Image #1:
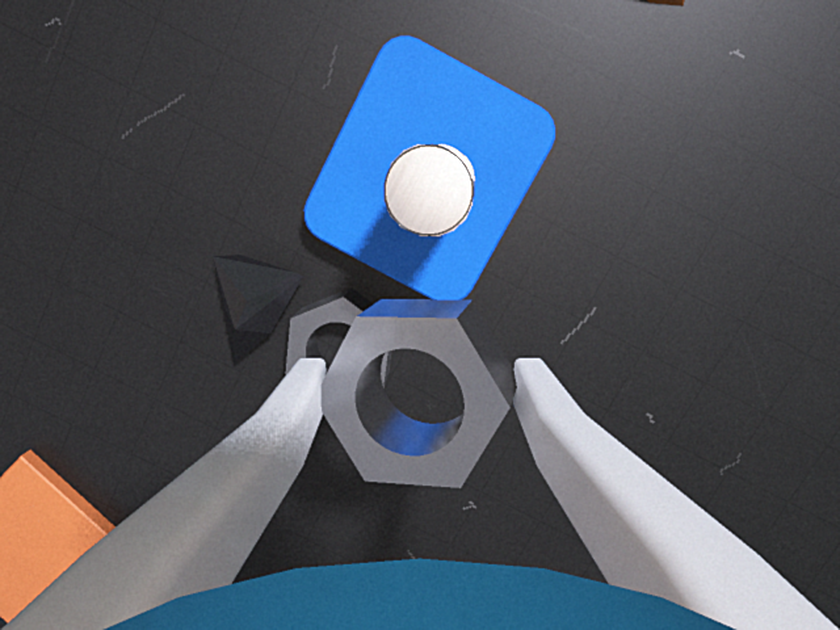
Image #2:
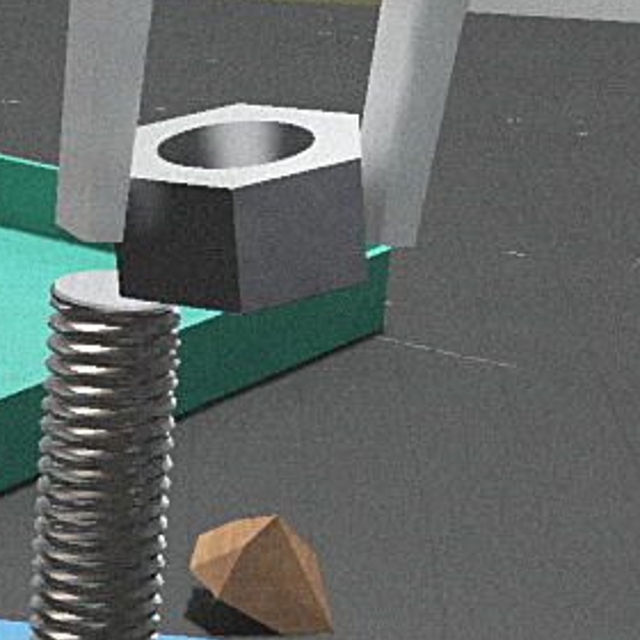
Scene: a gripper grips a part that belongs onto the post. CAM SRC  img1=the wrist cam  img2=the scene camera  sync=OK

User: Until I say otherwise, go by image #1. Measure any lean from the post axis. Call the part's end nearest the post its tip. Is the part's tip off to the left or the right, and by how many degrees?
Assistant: The right, 9.5°
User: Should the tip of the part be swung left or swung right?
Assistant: It should be swung left.
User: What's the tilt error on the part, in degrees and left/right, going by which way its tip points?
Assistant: 9.5° right
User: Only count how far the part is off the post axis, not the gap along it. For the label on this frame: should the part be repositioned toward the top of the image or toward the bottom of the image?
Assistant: Top
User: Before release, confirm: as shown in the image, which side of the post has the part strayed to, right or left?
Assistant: Right
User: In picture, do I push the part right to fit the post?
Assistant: No
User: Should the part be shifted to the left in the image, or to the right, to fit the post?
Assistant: It should be shifted to the left.
